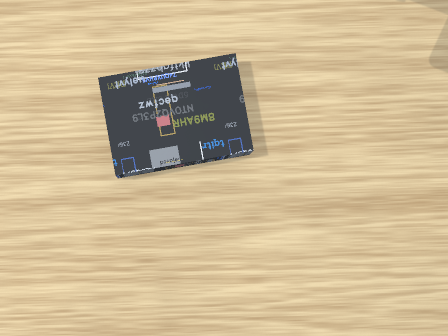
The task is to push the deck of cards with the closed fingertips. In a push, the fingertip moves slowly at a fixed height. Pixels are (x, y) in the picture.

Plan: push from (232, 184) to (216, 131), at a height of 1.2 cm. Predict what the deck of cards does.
It slides, and turns counterclockwise by about 25° (seen from above).
